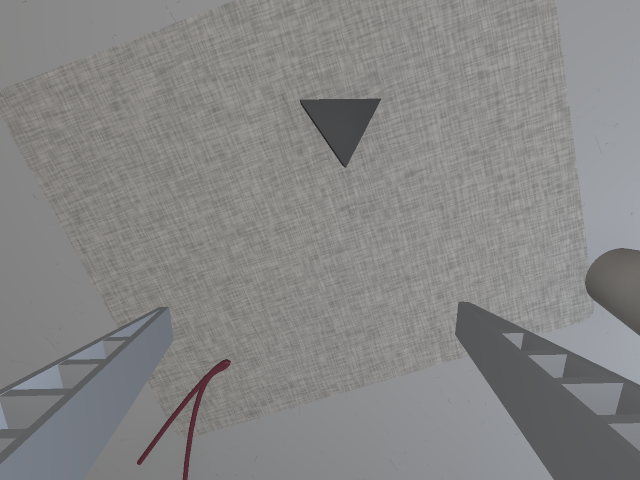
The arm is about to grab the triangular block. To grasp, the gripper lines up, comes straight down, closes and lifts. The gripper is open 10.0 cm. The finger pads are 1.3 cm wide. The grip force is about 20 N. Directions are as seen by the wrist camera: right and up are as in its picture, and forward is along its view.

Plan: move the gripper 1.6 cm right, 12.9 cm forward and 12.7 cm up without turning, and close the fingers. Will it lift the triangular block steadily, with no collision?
Yes.

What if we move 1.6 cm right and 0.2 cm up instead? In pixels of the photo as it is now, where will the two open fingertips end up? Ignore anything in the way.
(218, 317) and (503, 312)

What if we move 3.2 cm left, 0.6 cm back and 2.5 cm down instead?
(66, 402) and (366, 395)

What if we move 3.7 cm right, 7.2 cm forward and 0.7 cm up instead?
(294, 278) and (470, 275)

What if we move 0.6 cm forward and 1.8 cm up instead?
(178, 270) and (450, 265)
